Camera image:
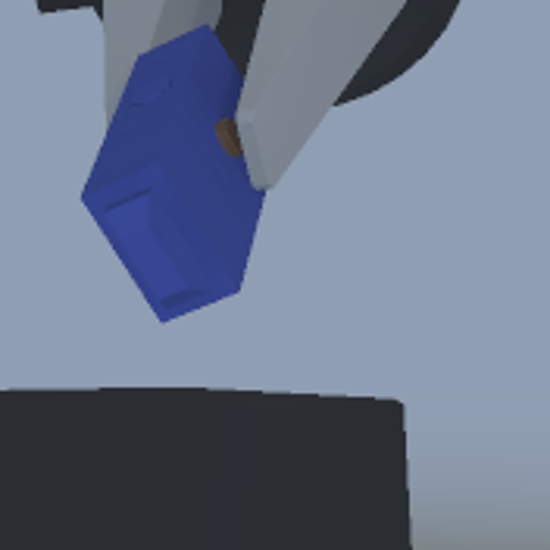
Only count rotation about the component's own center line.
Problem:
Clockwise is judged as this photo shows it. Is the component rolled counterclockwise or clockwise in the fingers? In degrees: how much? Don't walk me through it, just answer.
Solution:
18° counterclockwise
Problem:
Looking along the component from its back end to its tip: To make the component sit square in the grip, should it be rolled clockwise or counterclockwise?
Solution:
counterclockwise
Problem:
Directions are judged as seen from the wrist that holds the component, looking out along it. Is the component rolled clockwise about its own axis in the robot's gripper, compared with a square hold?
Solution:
yes
